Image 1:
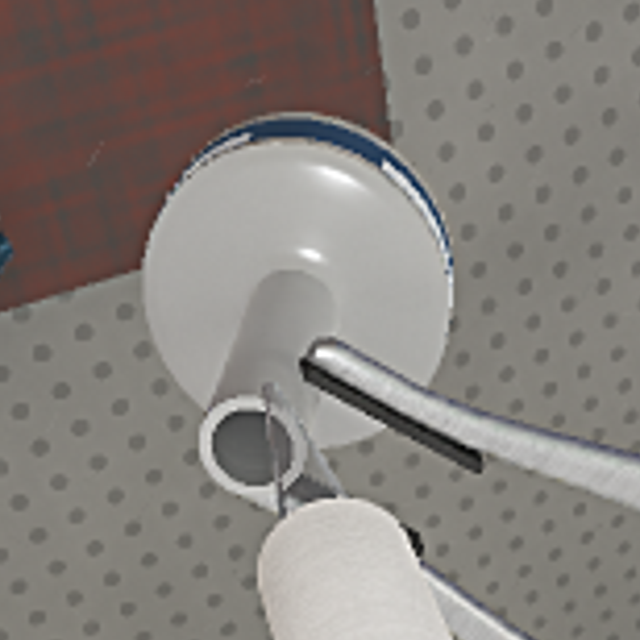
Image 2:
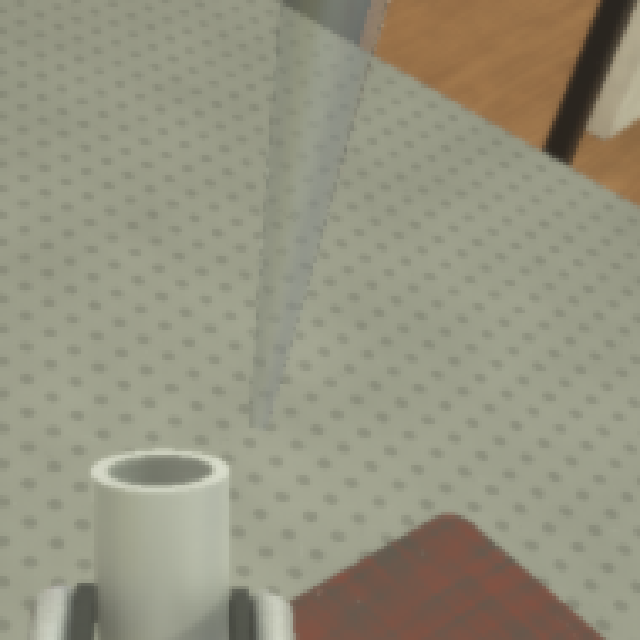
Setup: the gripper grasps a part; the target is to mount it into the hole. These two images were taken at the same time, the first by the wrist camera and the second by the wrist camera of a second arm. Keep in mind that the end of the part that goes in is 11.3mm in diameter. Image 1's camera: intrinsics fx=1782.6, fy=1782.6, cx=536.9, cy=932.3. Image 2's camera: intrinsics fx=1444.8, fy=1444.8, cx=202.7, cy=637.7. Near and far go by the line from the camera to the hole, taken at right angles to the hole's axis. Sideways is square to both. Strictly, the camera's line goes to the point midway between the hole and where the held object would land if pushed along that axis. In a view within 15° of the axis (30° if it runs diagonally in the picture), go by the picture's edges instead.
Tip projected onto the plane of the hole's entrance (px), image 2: (258, 462)
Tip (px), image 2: (258, 424)
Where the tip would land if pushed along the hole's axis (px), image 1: (274, 377)
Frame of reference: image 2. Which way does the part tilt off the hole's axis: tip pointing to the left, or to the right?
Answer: Left
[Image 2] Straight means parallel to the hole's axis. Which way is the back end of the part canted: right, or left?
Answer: It's canted right.
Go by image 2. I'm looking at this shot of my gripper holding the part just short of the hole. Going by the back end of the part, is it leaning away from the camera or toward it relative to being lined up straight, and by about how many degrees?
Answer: Toward the camera, 12.6°
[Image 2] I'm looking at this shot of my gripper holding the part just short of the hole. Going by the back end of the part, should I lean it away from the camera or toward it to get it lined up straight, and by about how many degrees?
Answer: Away from the camera, 12.6°
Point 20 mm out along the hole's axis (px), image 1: (233, 509)
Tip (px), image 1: (270, 389)
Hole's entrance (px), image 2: (160, 470)
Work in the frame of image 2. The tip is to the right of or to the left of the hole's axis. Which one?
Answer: Right
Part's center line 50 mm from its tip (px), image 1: (331, 558)
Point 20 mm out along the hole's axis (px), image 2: (156, 284)
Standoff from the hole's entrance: 4.2 mm
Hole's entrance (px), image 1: (252, 448)
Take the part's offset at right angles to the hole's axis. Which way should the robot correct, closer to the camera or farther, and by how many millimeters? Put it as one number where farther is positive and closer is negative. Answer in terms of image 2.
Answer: -2.8 mm
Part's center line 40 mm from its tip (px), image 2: (325, 45)
